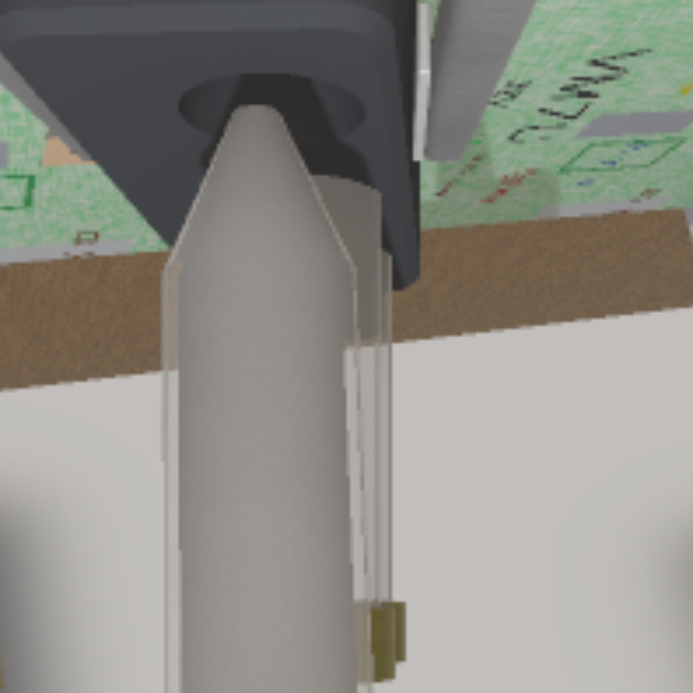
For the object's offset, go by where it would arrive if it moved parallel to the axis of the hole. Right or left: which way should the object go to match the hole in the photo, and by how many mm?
Right, 2.1 mm
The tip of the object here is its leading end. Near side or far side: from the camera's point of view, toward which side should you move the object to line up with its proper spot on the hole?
Far side
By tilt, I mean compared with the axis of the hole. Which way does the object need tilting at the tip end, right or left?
Right
